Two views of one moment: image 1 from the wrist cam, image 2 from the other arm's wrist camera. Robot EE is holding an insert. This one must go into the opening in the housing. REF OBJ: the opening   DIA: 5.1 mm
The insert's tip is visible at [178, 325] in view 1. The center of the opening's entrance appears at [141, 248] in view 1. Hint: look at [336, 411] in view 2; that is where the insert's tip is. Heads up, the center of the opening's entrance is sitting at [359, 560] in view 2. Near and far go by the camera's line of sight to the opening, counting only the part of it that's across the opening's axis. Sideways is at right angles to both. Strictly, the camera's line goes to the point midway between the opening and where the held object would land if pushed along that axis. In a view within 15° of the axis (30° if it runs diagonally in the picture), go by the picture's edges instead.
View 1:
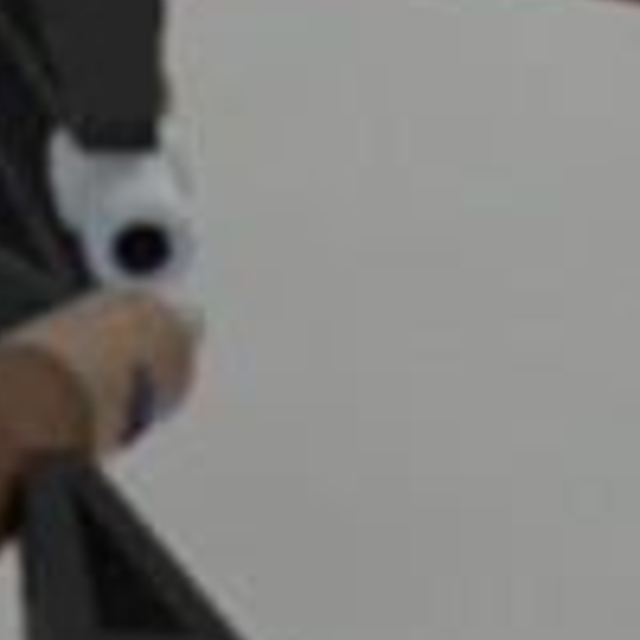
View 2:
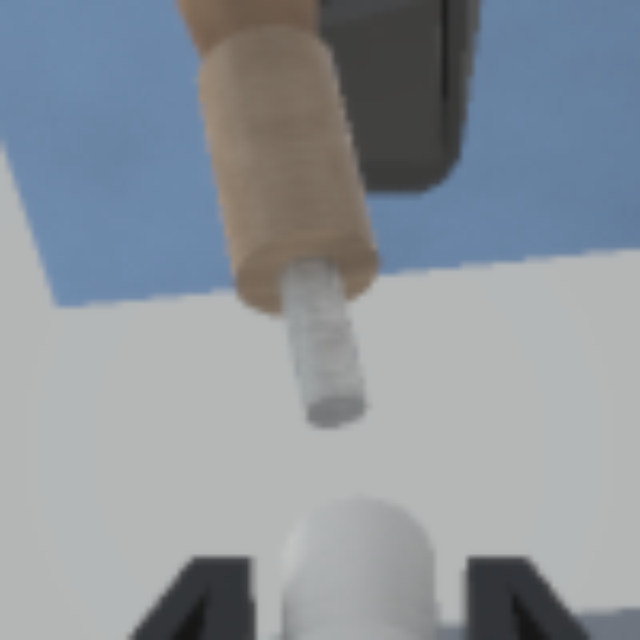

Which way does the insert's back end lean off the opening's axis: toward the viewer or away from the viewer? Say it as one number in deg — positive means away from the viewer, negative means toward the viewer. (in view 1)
-21
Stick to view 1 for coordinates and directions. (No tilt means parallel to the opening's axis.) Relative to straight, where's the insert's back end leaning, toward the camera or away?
It's leaning toward the camera.
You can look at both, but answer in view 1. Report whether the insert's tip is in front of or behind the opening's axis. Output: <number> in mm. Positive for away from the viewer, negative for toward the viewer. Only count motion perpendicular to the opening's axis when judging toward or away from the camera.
-1.3
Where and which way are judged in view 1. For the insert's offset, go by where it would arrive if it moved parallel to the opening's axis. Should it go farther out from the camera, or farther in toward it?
Farther out from the camera, 1.3 mm.
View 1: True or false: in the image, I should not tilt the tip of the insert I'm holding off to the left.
False
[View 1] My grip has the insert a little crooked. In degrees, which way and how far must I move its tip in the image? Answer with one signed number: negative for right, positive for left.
22°
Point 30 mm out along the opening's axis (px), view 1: [193, 413]
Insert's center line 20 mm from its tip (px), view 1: [80, 384]
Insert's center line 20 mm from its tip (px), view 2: [287, 182]
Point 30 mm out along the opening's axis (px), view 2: [359, 327]
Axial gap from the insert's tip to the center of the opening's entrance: 18.6 mm
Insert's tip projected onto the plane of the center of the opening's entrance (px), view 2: [333, 566]
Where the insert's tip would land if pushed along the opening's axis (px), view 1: [148, 231]
